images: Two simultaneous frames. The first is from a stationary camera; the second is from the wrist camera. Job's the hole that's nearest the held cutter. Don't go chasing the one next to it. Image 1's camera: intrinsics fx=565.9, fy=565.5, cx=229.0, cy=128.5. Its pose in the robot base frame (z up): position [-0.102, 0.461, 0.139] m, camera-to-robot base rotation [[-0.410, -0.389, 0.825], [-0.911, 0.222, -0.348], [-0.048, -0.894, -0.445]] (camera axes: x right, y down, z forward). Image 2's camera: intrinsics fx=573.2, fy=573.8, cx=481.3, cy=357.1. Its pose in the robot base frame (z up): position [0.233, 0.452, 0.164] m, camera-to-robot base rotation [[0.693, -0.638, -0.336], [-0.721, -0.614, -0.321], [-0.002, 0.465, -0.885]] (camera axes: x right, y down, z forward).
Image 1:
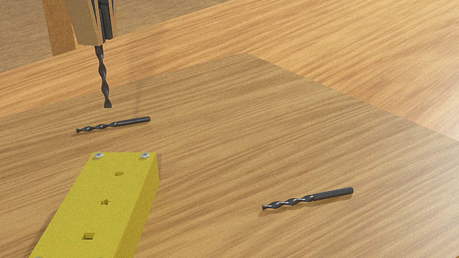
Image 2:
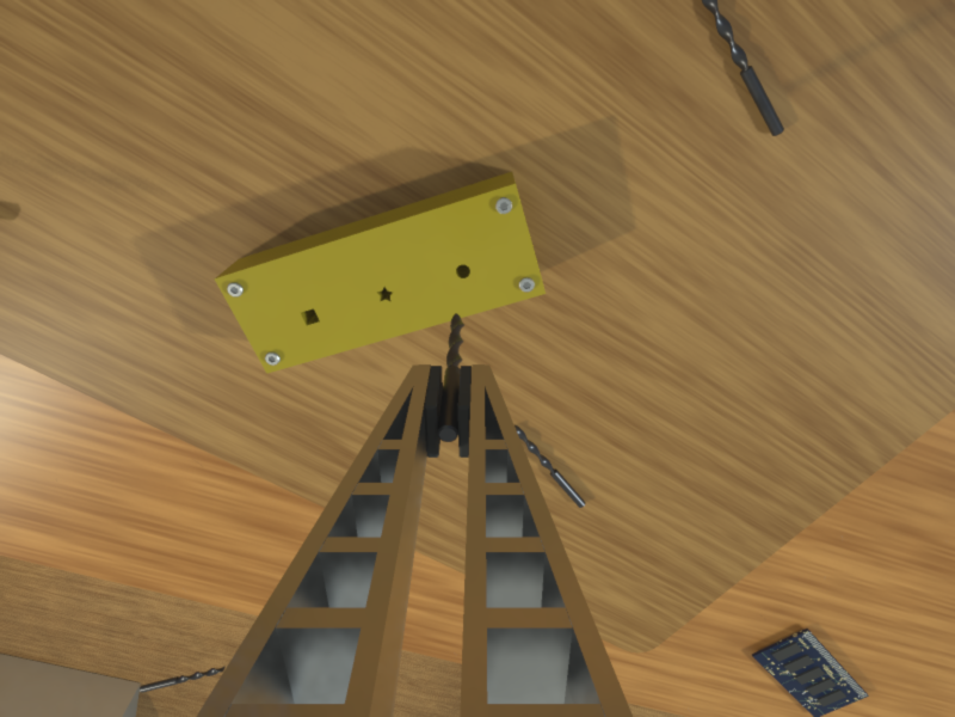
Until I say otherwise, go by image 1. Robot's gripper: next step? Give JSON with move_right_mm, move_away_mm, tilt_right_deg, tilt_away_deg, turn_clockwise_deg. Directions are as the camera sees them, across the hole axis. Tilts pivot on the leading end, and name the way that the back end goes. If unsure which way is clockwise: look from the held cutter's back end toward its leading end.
{"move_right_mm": 0.4, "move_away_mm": -0.1, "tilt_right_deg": 0, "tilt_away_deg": 0, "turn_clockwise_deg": 0}
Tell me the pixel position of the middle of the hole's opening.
(119, 173)
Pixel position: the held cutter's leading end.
(108, 107)
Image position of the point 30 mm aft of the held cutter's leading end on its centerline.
(99, 54)
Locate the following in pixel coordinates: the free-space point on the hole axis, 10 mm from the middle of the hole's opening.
(116, 158)
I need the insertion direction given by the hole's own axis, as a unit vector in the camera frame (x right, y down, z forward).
[0.05, 0.89, 0.44]
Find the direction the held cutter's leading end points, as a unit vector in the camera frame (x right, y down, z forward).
[0.05, 0.90, 0.44]
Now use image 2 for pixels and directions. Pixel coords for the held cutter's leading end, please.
(458, 319)
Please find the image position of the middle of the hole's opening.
(463, 271)
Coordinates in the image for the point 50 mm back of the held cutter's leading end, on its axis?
(449, 419)
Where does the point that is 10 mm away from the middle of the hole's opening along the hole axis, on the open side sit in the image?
(462, 281)
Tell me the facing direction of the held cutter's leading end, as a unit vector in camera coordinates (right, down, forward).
[0.00, -0.46, 0.89]
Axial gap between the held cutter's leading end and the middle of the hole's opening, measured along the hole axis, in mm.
41.5 mm
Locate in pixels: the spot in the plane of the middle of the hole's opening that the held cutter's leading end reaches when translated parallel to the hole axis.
(462, 270)
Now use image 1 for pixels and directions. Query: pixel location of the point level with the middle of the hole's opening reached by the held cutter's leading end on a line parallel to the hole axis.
(118, 173)
